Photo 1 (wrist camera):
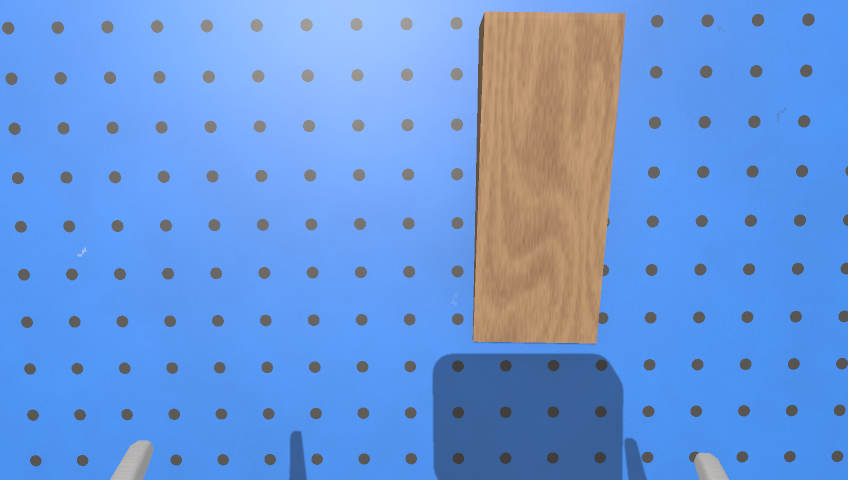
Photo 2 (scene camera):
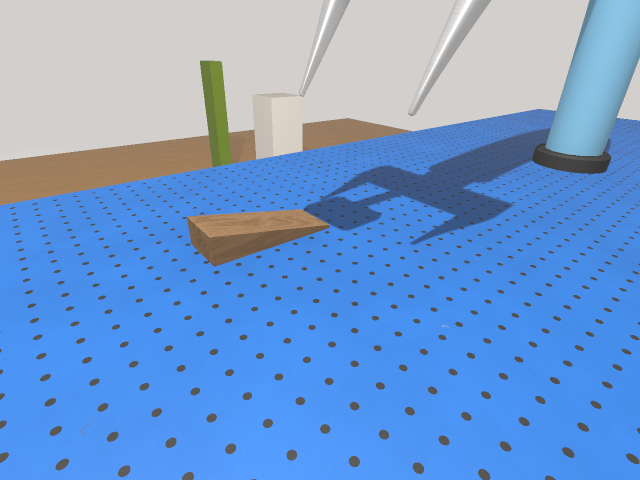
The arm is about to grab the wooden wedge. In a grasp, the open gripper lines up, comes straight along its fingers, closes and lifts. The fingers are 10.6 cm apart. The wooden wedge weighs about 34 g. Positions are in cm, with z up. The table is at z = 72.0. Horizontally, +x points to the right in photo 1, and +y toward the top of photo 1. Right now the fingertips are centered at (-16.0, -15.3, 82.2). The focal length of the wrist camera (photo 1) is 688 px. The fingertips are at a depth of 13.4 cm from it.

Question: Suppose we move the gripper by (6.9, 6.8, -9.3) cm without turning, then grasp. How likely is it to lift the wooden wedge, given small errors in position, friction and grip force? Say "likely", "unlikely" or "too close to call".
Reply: too close to call

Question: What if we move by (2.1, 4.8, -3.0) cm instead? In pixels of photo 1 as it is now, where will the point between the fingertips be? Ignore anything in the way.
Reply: (514, 201)

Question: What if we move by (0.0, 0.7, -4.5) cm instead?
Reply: (424, 356)

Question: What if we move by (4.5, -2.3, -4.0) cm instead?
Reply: (600, 477)
